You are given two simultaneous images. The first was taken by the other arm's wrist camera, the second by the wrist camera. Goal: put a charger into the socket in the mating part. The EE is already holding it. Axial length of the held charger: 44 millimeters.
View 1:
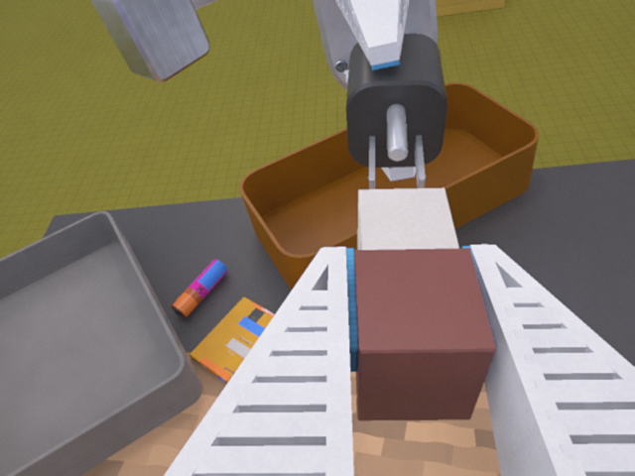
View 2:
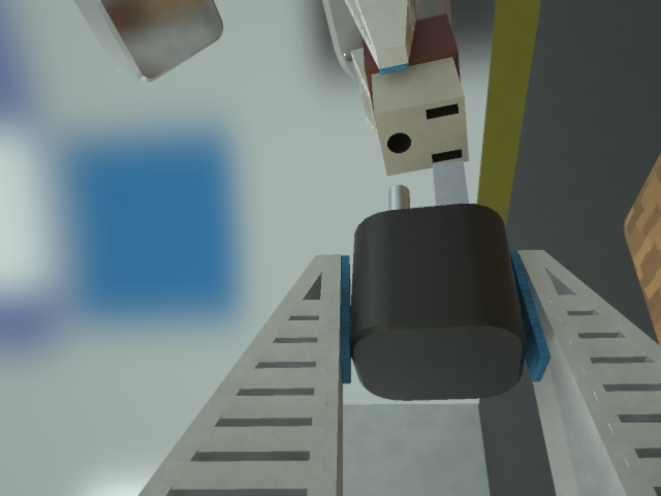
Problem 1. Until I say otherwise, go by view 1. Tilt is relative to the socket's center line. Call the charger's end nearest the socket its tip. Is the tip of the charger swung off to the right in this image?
No.
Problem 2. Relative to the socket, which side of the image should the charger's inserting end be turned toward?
Right
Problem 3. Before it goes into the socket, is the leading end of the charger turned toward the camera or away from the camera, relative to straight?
away
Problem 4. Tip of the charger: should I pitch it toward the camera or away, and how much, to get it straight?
Toward, 3°
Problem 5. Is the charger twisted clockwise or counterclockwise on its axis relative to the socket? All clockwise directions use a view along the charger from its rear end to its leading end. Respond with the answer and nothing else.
Clockwise
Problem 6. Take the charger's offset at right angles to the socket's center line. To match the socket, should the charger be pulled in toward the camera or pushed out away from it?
Pushed out
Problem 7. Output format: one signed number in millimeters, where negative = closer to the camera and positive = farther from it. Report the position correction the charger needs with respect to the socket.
1.2
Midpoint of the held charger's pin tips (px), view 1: (397, 173)
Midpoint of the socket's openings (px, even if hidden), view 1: (398, 224)
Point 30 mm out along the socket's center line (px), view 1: (387, 148)
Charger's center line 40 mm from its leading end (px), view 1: (394, 85)
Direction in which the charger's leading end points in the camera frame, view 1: [-0.07, 0.76, -0.65]
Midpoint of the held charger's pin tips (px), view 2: (425, 188)
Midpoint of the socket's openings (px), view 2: (423, 138)
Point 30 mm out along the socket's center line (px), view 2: (438, 222)
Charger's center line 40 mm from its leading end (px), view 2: (435, 346)
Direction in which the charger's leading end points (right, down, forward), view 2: [0.06, -0.77, 0.63]
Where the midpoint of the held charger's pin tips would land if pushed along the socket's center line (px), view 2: (417, 144)
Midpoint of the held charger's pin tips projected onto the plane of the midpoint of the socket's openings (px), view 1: (403, 219)
